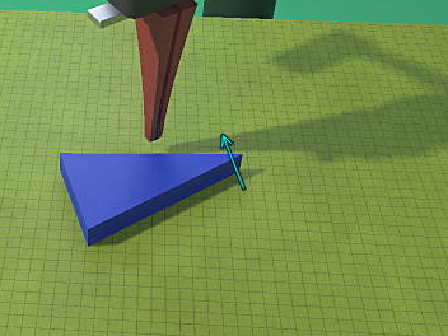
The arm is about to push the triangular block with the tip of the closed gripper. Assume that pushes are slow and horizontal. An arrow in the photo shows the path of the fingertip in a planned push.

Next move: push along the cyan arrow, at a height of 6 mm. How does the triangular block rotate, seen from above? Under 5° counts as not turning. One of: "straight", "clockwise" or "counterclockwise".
counterclockwise

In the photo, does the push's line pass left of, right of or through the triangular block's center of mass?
Right of it

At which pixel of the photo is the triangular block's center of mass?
(130, 186)

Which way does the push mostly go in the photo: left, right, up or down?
up
